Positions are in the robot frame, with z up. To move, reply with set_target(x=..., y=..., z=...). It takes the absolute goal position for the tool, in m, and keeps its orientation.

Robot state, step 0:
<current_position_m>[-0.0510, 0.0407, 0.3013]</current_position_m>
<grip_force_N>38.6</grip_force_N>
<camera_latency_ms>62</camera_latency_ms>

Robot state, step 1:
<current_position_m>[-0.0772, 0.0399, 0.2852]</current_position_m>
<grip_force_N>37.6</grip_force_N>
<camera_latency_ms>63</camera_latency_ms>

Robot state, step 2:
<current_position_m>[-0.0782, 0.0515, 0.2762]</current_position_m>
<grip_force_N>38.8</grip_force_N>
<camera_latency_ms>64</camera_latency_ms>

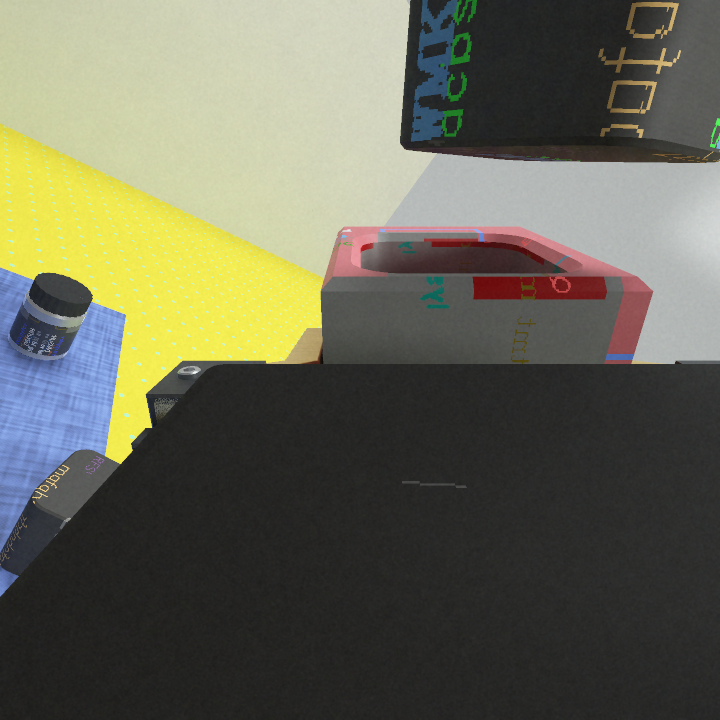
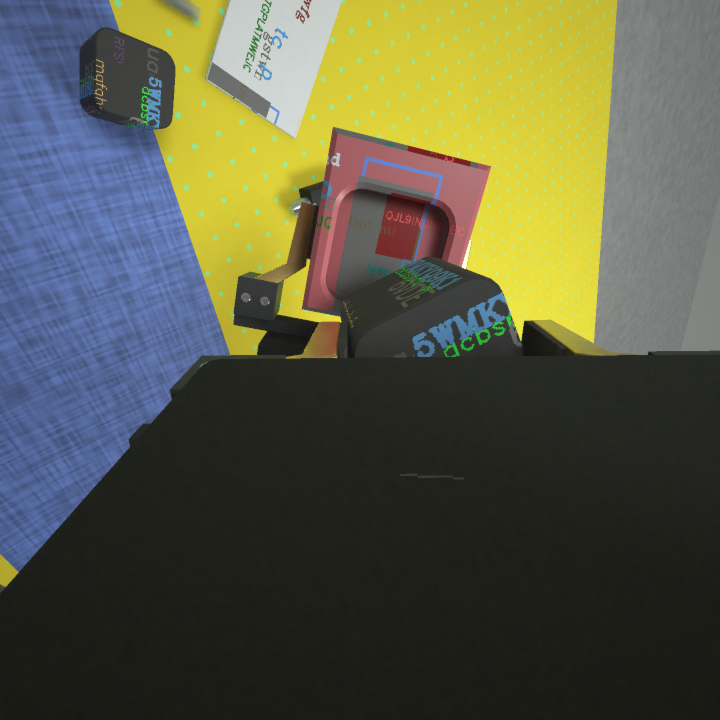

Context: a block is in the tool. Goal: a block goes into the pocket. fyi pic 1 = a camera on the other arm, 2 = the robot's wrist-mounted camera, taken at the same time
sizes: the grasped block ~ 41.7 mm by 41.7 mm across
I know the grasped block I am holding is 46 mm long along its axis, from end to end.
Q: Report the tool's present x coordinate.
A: -0.0782

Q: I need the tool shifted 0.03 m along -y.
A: set_target(x=-0.0782, y=0.0215, z=0.2762)

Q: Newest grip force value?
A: 38.8 N
